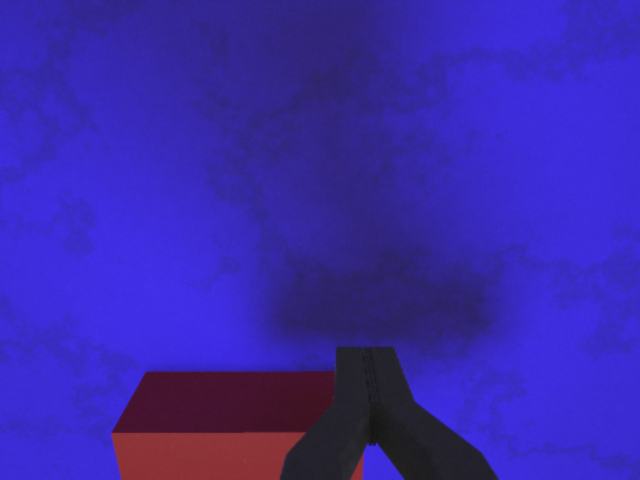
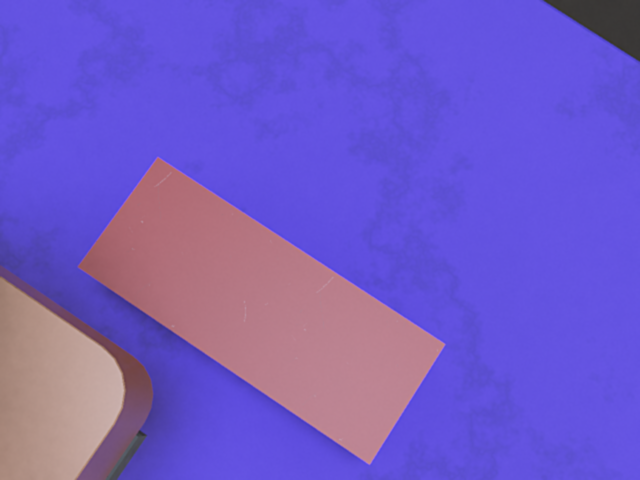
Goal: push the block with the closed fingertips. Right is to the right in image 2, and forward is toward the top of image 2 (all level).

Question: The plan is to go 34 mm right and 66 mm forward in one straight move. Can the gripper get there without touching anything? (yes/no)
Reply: no
